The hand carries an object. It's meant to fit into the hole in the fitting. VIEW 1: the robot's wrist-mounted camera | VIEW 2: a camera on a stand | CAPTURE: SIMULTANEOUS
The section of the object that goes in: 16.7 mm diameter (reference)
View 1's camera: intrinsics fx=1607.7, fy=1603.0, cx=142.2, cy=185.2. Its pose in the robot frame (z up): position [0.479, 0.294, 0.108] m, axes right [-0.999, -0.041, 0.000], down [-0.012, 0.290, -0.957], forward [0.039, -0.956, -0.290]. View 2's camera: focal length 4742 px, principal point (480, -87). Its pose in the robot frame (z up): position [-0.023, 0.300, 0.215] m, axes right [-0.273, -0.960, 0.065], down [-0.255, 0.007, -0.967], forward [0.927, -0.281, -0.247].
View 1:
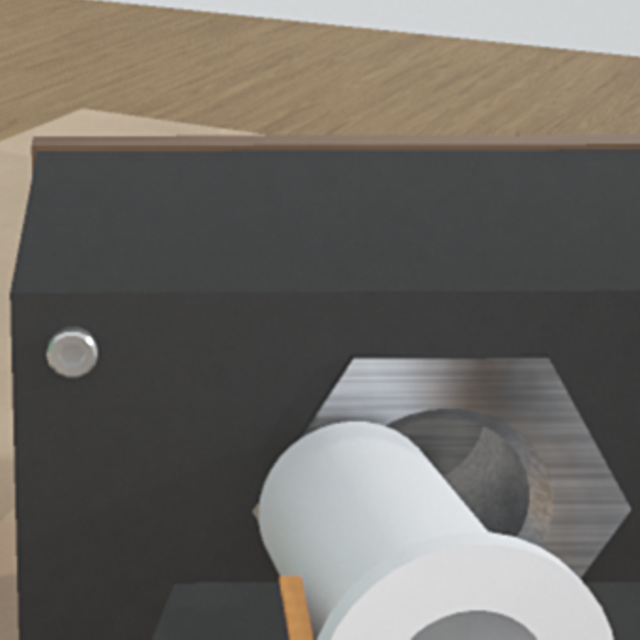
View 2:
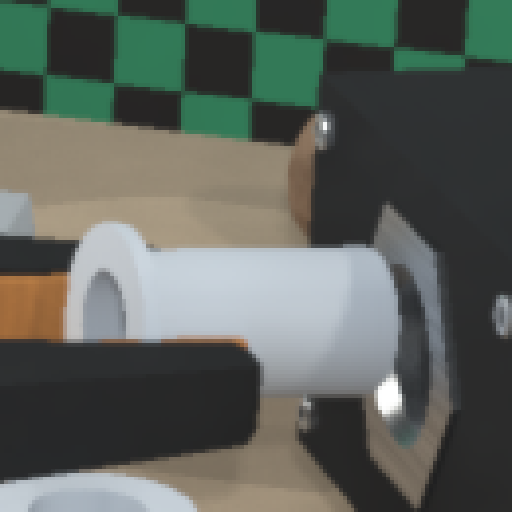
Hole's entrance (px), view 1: (442, 510)
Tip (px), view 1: (348, 508)
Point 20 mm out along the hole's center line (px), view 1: (489, 631)
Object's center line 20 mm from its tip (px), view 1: (415, 610)
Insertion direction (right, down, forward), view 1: [-0.01, -0.29, 0.96]
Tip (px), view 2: (366, 320)
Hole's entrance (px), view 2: (401, 355)
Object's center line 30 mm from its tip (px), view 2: (121, 325)
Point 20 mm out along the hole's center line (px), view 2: (228, 364)
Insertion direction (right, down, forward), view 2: [0.94, -0.02, 0.33]
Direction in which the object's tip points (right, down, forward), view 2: [0.89, 0.02, 0.46]
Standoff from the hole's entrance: 1.4 mm
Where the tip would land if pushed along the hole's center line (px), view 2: (377, 320)
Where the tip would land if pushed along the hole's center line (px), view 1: (346, 500)

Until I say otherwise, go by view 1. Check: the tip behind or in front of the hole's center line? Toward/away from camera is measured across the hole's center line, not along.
In front

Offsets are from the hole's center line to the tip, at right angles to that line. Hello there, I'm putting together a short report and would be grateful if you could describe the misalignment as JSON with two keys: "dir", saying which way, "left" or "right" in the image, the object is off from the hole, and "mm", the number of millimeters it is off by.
{"dir": "left", "mm": 8.0}

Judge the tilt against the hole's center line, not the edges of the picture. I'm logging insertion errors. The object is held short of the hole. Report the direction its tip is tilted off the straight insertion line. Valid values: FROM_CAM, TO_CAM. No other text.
FROM_CAM

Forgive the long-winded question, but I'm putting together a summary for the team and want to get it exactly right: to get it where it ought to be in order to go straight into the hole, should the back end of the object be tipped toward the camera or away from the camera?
Away

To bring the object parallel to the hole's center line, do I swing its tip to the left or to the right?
Right

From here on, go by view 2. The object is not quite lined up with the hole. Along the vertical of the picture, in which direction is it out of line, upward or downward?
Upward

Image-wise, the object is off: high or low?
High
